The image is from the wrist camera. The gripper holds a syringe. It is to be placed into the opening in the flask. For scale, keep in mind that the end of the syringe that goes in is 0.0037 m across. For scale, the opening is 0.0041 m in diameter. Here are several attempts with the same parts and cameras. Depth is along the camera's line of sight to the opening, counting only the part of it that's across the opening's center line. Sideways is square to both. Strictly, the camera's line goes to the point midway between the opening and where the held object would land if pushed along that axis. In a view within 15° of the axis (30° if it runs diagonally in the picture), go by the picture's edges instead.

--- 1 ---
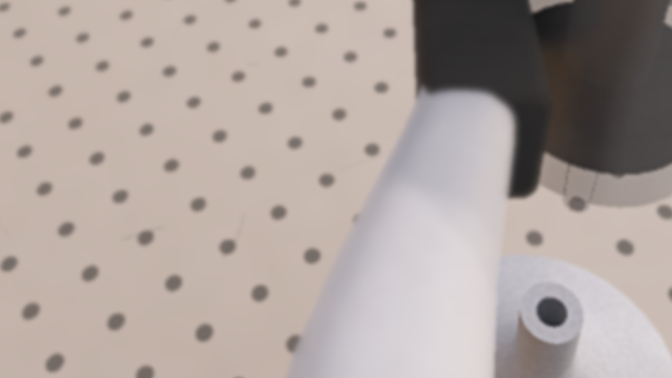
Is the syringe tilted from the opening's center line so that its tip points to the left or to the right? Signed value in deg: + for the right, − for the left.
-1.1
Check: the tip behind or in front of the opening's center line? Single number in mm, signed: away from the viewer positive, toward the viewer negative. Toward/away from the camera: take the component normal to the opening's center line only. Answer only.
1

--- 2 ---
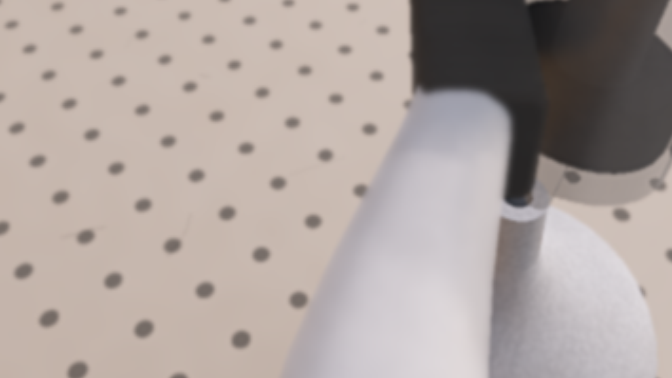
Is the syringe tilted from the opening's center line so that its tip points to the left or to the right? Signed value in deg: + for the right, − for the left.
-8.5
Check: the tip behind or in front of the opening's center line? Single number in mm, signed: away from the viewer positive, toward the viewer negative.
-9

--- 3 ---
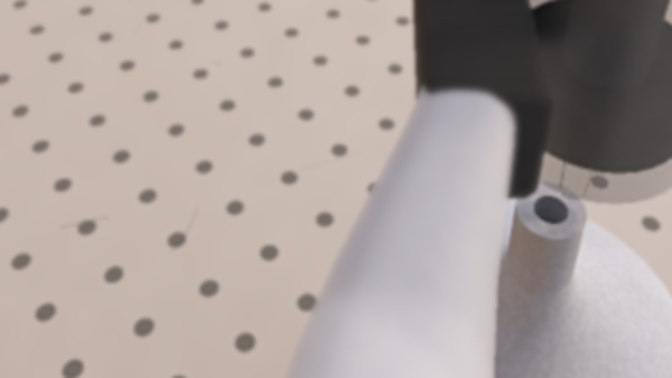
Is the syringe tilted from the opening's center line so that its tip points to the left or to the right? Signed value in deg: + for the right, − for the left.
-1.0
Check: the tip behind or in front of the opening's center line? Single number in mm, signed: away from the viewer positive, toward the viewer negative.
2

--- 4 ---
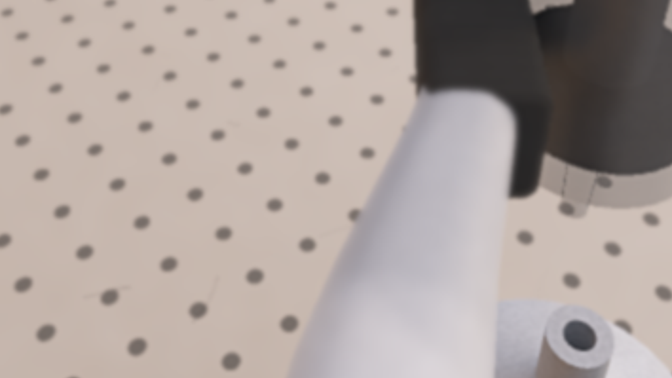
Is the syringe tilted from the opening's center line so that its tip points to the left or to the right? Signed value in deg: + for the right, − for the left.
-0.2
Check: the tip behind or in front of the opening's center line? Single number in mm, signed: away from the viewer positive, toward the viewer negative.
2

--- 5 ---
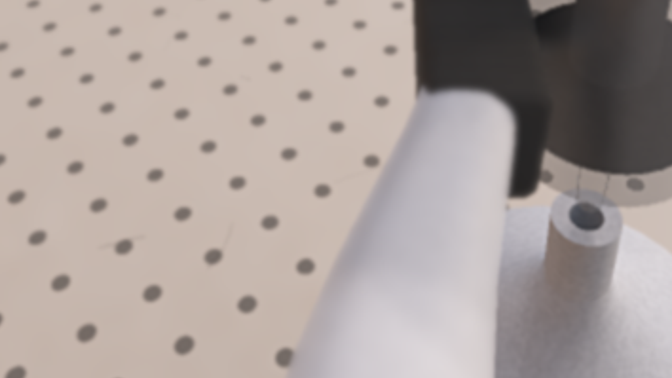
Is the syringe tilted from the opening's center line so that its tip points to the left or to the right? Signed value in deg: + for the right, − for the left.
0.0
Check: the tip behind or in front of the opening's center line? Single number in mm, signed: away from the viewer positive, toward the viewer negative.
0

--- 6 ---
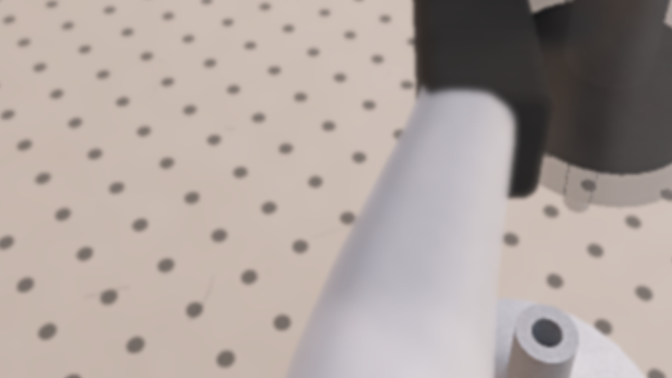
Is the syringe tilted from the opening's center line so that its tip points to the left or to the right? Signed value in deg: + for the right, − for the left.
0.0
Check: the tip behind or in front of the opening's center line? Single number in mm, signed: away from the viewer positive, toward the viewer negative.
0

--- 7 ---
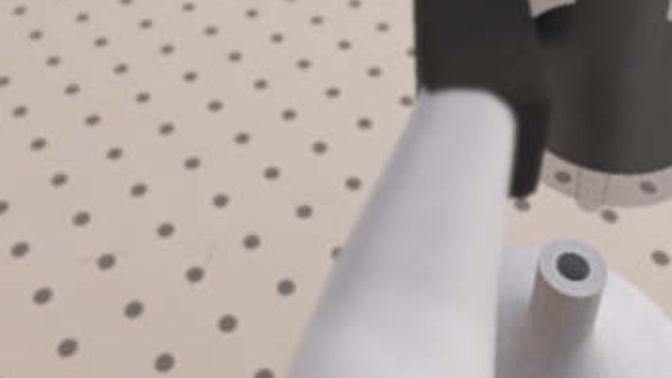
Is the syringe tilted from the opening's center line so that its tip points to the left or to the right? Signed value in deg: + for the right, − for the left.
2.6

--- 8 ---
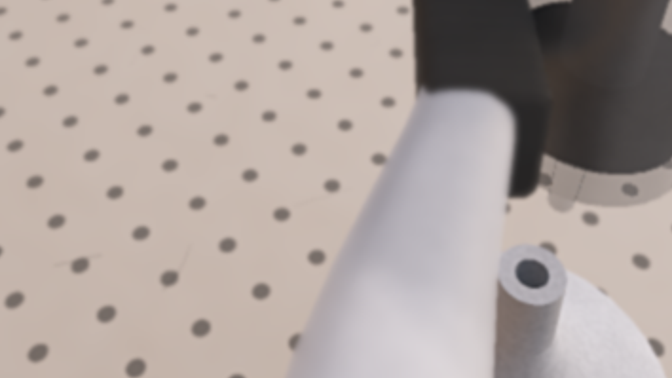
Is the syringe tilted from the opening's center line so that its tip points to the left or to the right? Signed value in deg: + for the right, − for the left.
-3.1
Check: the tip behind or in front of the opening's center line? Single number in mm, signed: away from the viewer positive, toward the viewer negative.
3
